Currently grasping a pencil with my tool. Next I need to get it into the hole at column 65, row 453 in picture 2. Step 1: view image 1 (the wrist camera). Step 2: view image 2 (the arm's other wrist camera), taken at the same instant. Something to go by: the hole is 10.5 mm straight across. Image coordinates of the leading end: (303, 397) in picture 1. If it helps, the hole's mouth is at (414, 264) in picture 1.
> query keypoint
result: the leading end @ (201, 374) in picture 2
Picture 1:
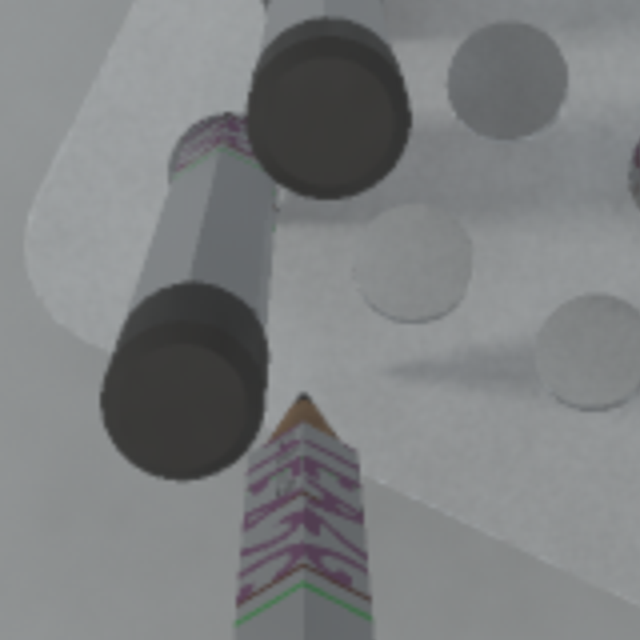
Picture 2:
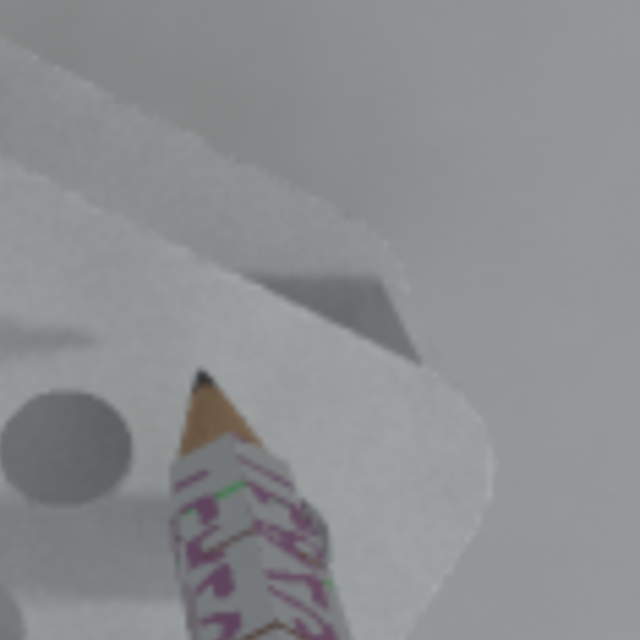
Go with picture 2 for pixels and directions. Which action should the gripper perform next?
Move the pencil 11.1 mm left and 7.0 mm farther from the camera. Then slide it straight in.

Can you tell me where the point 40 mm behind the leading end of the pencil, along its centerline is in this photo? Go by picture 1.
(304, 584)

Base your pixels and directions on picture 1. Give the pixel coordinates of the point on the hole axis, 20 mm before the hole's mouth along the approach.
(427, 331)

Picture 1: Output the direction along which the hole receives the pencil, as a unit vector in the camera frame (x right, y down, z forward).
[-0.06, -0.09, 0.99]

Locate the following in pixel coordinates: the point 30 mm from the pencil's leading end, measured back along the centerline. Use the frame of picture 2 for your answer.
(242, 552)

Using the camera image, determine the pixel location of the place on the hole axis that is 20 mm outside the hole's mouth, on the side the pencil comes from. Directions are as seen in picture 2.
(79, 560)

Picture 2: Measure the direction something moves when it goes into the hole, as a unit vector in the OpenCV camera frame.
[0.06, -0.32, 0.95]

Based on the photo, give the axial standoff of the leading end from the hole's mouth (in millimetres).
7.0 mm

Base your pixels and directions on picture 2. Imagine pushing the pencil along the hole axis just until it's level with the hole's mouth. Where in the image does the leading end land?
(193, 342)

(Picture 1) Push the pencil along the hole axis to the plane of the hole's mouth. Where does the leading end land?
(303, 371)

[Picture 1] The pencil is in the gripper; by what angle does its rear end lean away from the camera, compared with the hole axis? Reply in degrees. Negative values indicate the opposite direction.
-2

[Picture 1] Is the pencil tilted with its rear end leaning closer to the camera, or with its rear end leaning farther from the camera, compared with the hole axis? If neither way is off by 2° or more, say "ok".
ok
